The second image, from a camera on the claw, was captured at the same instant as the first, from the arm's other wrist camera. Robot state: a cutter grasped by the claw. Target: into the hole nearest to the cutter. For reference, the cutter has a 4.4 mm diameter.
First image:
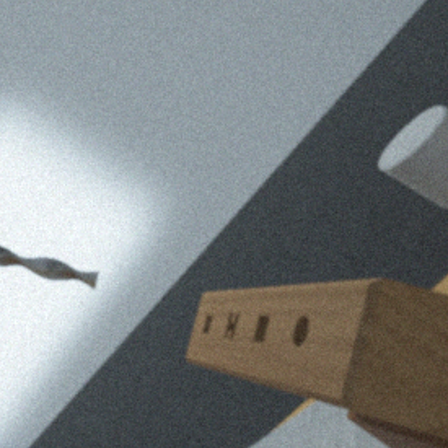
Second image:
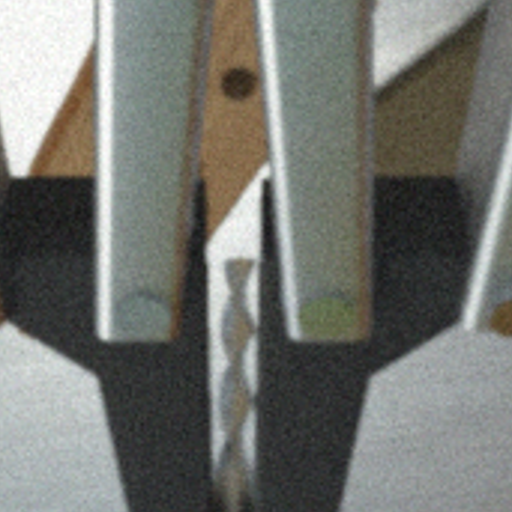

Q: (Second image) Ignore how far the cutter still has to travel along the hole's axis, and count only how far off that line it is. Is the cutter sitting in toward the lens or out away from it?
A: out
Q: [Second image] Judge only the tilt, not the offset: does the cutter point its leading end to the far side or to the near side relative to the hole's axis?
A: Near side
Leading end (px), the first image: x=97, y=280
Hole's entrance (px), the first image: x=300, y=331
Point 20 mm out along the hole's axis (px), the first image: x=182, y=298
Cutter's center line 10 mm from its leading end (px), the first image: x=43, y=267
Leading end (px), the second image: x=239, y=262
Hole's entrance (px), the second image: x=239, y=84
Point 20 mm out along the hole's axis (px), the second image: x=240, y=175
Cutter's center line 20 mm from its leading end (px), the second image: x=236, y=388
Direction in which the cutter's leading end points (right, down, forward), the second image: [0.02, -0.87, 0.49]
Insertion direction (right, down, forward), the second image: [0.00, -0.82, 0.57]
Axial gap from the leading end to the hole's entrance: 34.8 mm
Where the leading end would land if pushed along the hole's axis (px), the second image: x=238, y=95
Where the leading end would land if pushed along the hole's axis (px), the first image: x=295, y=335
